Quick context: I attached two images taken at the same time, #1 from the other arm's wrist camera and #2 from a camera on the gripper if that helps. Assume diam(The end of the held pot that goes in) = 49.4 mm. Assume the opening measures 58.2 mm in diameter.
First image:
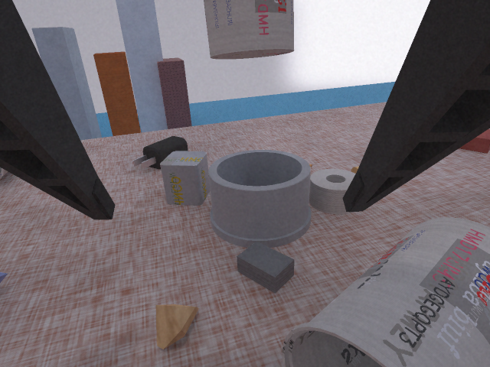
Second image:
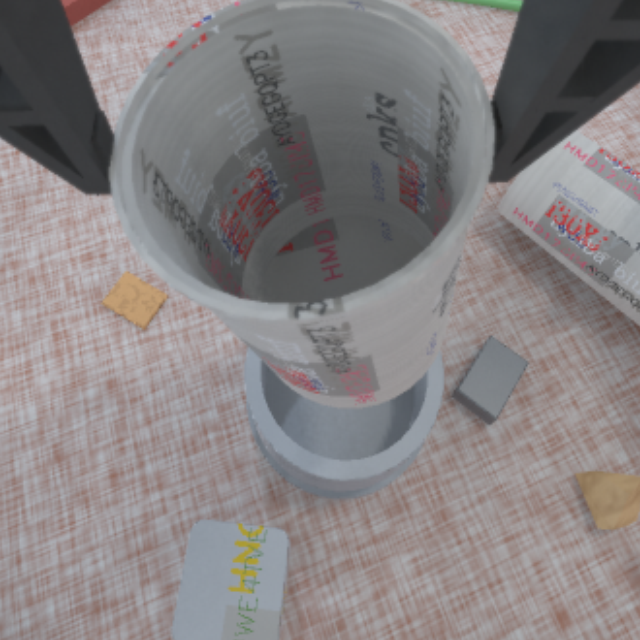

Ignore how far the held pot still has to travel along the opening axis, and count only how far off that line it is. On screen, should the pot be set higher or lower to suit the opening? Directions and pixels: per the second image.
higher

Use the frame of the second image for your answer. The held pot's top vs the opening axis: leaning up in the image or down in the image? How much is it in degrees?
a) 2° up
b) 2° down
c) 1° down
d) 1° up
b

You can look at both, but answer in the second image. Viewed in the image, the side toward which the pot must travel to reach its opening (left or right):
Right
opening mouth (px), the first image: (259, 167)
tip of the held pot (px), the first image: (251, 54)
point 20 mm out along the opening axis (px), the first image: (258, 139)
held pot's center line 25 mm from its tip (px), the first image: (248, 7)
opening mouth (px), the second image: (344, 366)
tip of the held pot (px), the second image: (349, 303)
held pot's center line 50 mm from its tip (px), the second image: (326, 223)
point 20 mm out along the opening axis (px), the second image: (347, 350)
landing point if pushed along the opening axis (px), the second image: (337, 373)
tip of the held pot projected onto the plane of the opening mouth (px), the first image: (255, 165)
